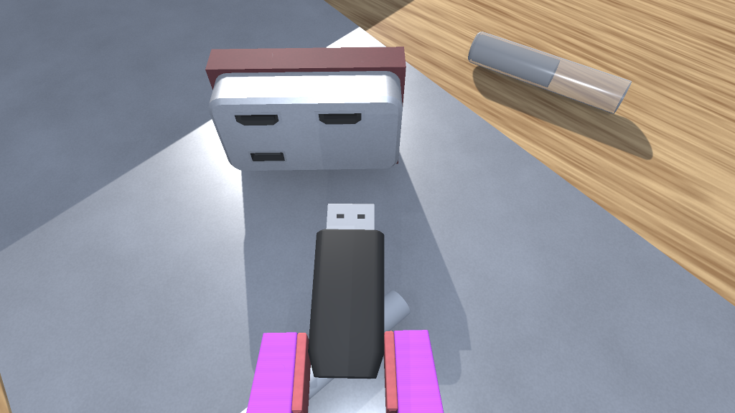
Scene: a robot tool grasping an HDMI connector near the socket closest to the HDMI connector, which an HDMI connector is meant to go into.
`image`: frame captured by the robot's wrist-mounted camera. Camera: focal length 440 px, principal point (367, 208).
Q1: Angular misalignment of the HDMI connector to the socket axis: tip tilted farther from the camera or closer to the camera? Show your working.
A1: Tip at (351, 206)
30 mm back along its center line: (347, 304)
If it were straight, that would be at (351, 298)
The difference has a component of 7.5 px farther from the camera
At about 1.48 px/mm, that's 7.5 / 1.48 = 5.1 mm
Its back end leans asin(5.1 / 30) = 10° that way, so its tip points closer to the camera
Answer: closer
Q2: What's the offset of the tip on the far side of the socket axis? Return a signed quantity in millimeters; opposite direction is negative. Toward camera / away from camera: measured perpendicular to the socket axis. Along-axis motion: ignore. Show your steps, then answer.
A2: Tip at (351, 206), socket at (340, 118)
Gap along the axis ≈ 33.2 mm
Pushed straight in, it lands at (351, 129)
Its miss has a component of 9.8 px farther from the camera
Scale that way ≈ 2.12 px/mm
Offset = 9.8 / 2.12 = 4.6 mm
Answer: 4.6
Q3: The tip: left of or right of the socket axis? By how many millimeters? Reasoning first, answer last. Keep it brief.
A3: Tip at (351, 206), socket at (340, 118)
Gap along the axis ≈ 33.2 mm
Pushed straight in, it lands at (351, 129)
Its miss has a component of 11.8 px right
Scale that way ≈ 2.91 px/mm
Offset = 11.8 / 2.91 = 4.1 mm
Answer: right, 4.1 mm
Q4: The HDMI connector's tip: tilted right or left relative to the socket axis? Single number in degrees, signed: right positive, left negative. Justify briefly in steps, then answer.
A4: Tip at (351, 206)
30 mm back along its center line: (347, 304)
If it were straight, that would be at (351, 298)
The difference has a component of 2.8 px left
At about 3.69 px/mm, that's 2.8 / 3.69 = 0.8 mm
Its back end leans asin(0.8 / 30) = 2° that way, so its tip points right
Answer: 2
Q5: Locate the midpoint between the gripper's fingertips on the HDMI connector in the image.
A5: (346, 338)
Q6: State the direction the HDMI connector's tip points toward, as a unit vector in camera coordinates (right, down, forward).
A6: [0.02, -0.90, 0.43]
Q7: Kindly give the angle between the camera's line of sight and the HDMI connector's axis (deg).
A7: 64°
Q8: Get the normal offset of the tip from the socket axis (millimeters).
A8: 6.1 mm
